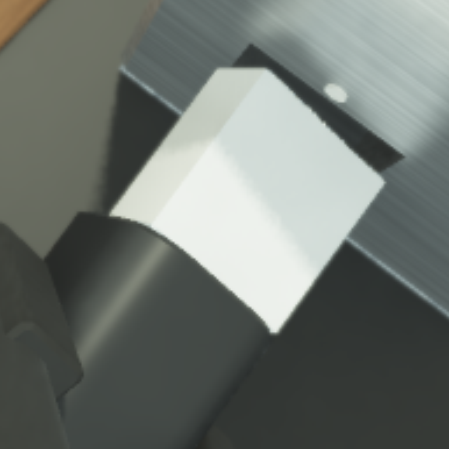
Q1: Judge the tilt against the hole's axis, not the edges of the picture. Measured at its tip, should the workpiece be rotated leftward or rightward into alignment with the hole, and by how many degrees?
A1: Rightward, 2°

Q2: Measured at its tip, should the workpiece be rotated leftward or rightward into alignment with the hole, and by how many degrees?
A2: Rightward, 2°

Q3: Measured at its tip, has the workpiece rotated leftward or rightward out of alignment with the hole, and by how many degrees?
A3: Leftward, 2°

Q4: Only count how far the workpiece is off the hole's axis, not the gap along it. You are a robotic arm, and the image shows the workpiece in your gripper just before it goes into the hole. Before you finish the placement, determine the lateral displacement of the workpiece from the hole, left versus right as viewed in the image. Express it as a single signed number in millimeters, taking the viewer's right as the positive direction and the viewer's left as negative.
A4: -1.3 mm

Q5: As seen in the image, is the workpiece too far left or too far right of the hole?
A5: Too far left

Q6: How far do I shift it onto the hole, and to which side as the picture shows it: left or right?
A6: 1.3 mm to the right

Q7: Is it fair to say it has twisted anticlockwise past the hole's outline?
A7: No

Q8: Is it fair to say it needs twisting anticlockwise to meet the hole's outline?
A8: Yes

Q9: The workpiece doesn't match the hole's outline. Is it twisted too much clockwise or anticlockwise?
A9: clockwise
